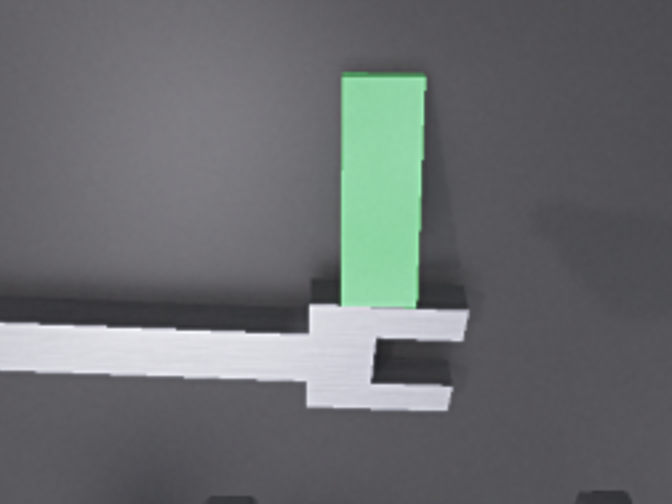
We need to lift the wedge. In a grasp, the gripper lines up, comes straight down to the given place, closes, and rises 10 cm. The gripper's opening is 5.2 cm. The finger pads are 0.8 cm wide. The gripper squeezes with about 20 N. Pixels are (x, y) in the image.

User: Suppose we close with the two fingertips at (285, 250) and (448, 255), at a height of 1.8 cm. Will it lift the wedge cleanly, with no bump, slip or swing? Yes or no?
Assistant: Yes
